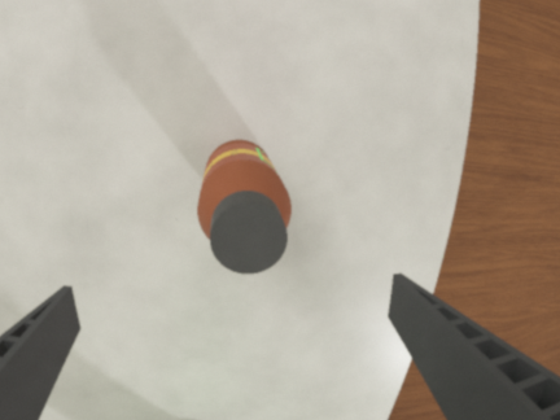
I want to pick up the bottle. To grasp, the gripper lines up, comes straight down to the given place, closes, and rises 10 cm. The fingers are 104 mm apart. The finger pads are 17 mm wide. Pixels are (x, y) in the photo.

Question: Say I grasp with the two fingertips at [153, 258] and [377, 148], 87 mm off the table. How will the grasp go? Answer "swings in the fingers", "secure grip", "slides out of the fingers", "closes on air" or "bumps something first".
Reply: secure grip
